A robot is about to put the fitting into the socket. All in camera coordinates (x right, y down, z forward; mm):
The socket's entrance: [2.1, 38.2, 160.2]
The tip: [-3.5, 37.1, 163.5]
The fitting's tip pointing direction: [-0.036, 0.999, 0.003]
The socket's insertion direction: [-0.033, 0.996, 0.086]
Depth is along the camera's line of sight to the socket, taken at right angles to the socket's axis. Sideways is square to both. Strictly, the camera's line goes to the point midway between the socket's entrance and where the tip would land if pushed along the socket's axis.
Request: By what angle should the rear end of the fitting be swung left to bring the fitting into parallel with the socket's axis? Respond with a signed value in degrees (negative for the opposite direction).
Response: 0
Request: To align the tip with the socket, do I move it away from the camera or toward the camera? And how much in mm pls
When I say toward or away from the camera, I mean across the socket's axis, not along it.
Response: Toward, 3.4 mm
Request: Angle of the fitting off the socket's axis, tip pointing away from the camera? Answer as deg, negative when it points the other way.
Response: -5
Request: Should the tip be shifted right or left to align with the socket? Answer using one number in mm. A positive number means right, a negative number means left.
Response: 5.6
